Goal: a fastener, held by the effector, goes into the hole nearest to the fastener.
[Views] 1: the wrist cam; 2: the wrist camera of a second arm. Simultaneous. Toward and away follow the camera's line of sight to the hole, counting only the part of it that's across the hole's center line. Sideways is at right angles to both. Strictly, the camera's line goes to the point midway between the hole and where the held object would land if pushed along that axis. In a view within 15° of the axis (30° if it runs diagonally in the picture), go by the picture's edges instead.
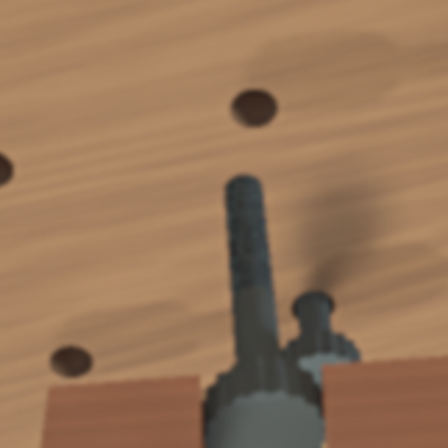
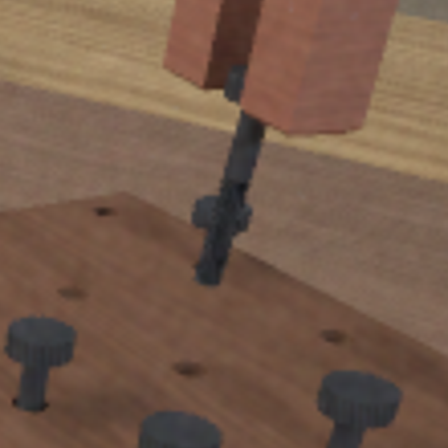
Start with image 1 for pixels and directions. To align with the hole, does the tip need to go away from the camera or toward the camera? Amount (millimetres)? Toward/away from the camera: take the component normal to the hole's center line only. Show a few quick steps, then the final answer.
Image 1: tip at (243, 189), hole at (254, 108)
Image 2: tip at (207, 281), hole at (190, 368)
Let g be the gap along the axis, d the offset away from image 1's camera, and s the offset to the right in image 1
s ≈ -1.5 mm
In image 1 it looks 7.7 mm out along the axis: 0.58 g + 0.82 d + 0.01 s = 7.7
In image 2 it looks 13.3 mm out along the axis: 0.9 g - 0.25 d - 0.36 s = 13.3
Solving: g = 14.0 mm, d = -0.5 mm
Answer: away, 0.5 mm
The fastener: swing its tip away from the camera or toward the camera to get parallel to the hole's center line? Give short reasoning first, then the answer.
If it were straight, the fastener would be seen about 39° from end-on
It's seen about 36° from end-on
Its back end leans 39 - 36 = 3° toward the camera, so its tip points away from the camera
Answer: toward
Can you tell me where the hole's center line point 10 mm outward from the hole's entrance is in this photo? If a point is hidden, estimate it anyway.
(257, 166)
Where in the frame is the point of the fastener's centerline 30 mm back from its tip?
(264, 423)
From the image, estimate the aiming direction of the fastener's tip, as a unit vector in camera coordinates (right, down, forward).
[-0.11, -0.41, 0.91]
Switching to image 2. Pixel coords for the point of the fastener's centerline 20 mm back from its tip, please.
(243, 154)
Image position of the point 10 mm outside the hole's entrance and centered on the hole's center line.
(203, 310)
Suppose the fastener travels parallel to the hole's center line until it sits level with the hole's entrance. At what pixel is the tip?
(187, 364)
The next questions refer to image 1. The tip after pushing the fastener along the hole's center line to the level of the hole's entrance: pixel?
(239, 105)
